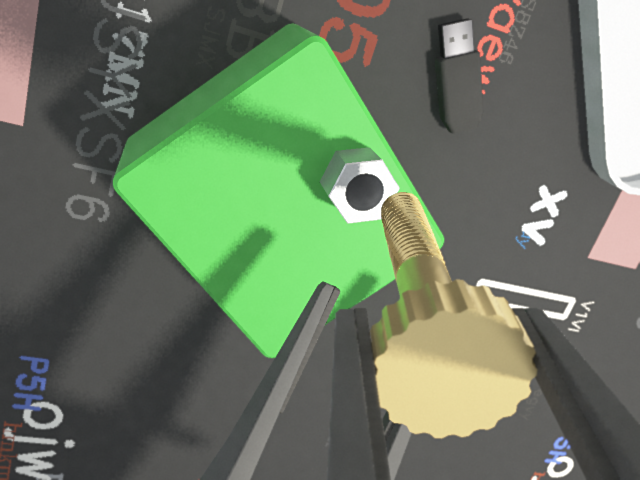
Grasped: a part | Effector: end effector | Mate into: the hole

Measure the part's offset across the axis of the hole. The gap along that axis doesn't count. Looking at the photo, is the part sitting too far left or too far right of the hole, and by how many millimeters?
Too far right, 5.1 mm
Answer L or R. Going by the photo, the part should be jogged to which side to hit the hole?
L
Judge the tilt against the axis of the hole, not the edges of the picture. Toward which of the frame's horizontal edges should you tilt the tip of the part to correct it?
Toward the bottom edge
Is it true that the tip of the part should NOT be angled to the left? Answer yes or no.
no
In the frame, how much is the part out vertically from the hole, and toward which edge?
1.2 mm, toward the top edge
